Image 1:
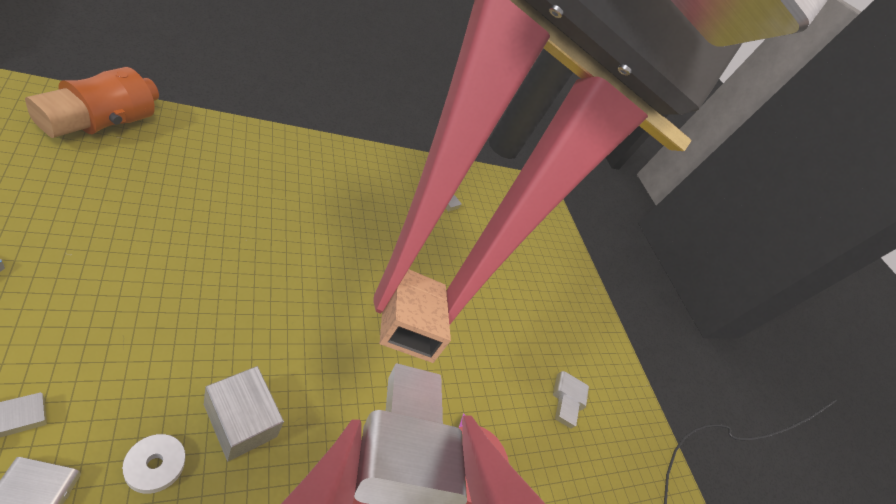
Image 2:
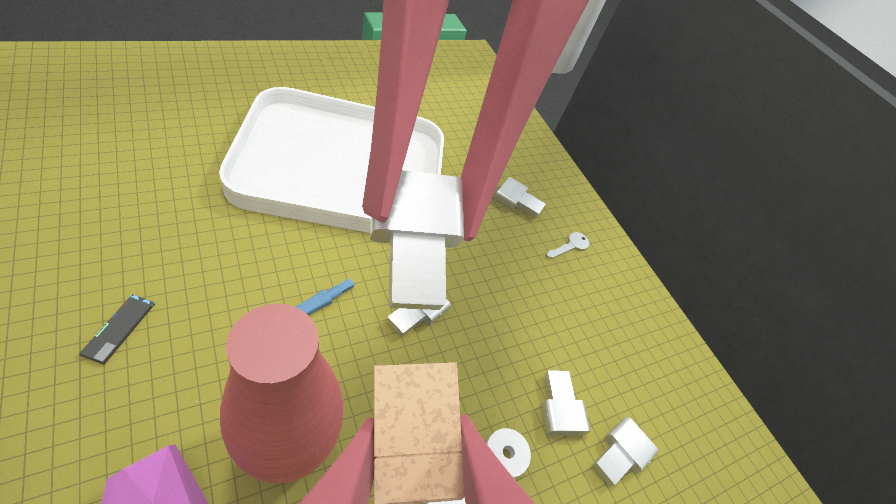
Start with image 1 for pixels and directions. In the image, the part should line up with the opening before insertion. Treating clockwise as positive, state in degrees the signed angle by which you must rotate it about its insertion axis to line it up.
+8°

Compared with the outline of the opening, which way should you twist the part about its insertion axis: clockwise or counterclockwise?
Twist it clockwise.

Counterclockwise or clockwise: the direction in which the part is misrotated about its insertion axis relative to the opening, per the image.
counterclockwise

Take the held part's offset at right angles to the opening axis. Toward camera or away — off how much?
2 mm toward the camera.

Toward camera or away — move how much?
2 mm away from the camera.

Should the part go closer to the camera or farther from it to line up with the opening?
Farther

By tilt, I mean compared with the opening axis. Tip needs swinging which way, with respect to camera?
Toward the camera.

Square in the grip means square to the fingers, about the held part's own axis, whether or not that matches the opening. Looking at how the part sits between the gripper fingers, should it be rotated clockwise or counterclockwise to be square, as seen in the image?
Counterclockwise

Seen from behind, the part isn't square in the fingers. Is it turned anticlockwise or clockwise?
clockwise
